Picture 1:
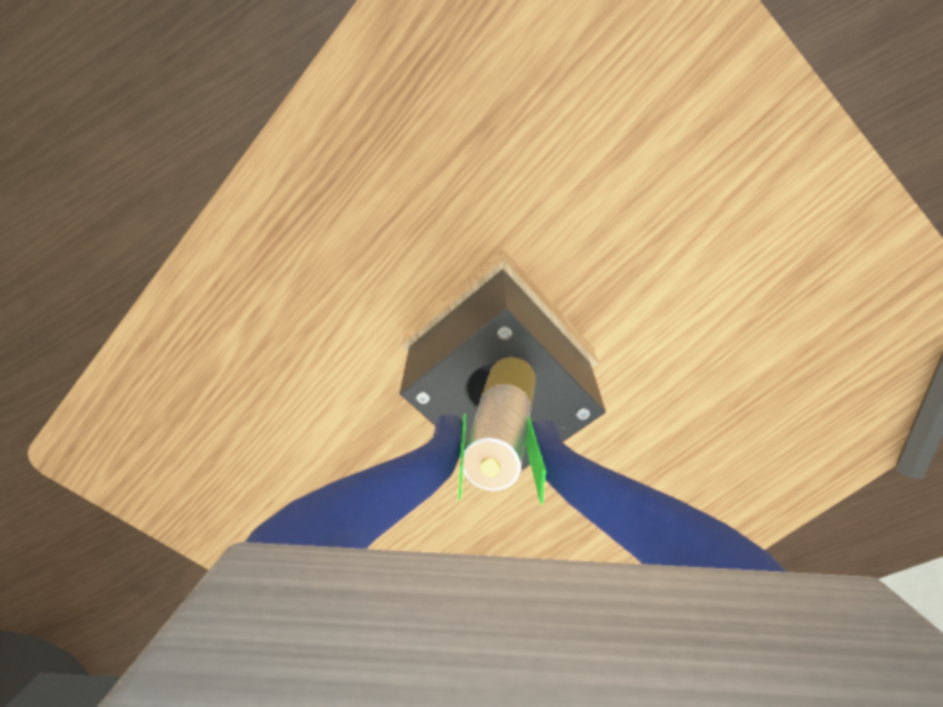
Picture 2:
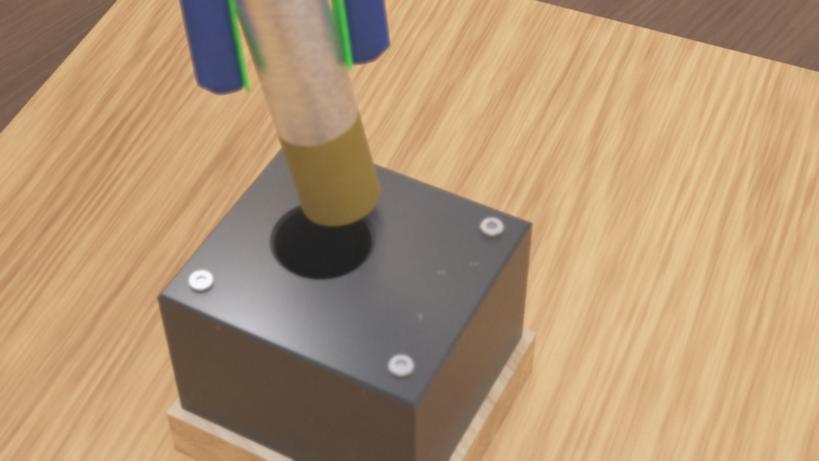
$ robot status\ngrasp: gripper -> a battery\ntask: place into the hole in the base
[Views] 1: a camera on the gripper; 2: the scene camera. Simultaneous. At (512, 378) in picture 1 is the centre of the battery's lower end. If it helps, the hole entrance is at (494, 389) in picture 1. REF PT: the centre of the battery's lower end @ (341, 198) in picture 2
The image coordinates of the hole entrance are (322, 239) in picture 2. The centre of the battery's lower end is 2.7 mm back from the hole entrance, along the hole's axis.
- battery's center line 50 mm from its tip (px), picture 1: (490, 465)
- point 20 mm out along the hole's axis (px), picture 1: (495, 426)
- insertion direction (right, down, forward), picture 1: [0.01, -0.47, 0.88]
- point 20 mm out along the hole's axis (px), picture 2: (316, 158)
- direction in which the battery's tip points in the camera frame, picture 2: [0.18, 0.69, 0.70]
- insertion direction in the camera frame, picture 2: [0.00, 0.67, 0.74]
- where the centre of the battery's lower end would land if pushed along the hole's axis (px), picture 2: (341, 208)
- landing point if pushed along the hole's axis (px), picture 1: (512, 374)

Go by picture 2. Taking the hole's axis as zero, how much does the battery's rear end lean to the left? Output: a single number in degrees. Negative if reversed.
+10

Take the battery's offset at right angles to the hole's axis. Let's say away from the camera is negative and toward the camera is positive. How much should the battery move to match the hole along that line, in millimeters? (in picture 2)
+7 mm

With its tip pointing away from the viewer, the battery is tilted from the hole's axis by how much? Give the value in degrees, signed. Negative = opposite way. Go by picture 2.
-3

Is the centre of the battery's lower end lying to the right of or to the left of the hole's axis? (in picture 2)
right

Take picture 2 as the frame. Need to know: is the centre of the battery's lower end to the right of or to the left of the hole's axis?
right

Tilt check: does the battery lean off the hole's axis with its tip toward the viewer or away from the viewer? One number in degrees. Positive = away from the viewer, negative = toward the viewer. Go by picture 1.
+6

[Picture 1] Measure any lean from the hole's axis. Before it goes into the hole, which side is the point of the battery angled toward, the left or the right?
It's angled toward the right.
